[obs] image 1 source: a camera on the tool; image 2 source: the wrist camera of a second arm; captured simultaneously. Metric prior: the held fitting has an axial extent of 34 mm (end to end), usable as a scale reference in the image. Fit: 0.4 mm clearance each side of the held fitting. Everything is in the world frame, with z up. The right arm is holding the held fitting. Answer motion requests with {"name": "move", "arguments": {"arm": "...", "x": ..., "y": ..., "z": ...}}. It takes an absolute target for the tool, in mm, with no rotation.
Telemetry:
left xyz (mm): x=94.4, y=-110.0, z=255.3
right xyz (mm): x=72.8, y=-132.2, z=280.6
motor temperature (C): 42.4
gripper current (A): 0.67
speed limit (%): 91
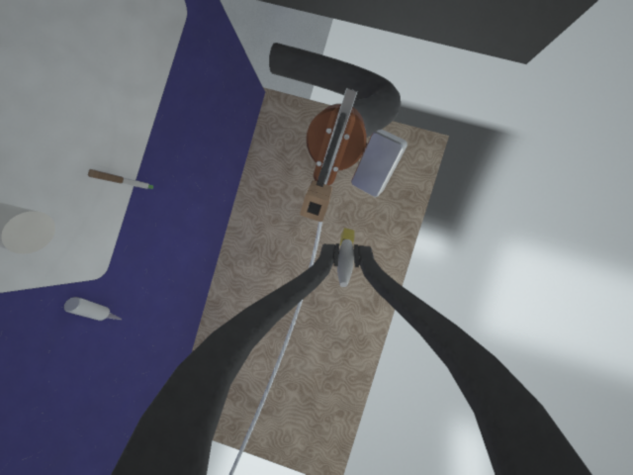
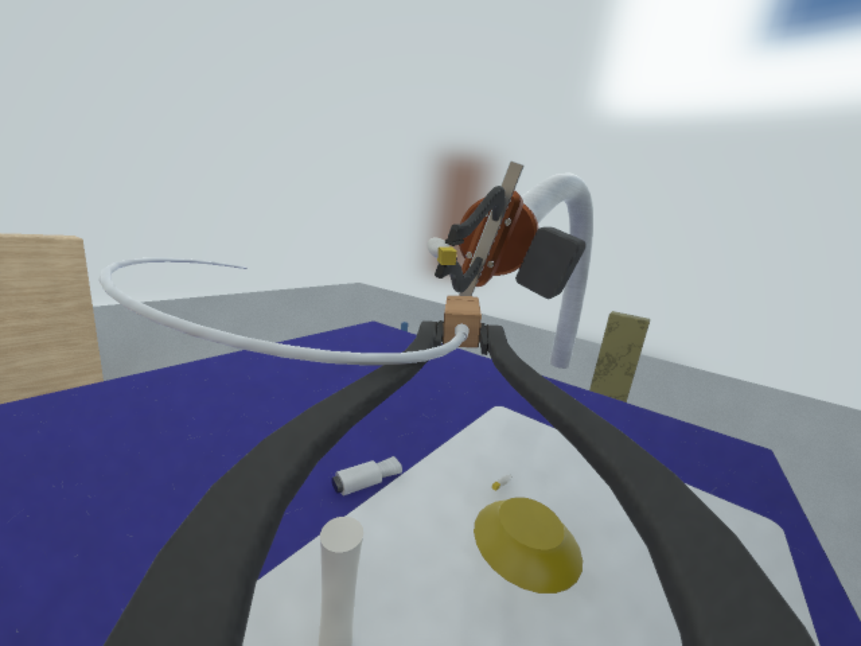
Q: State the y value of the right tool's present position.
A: -132.2 mm
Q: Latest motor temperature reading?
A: 42.4 C
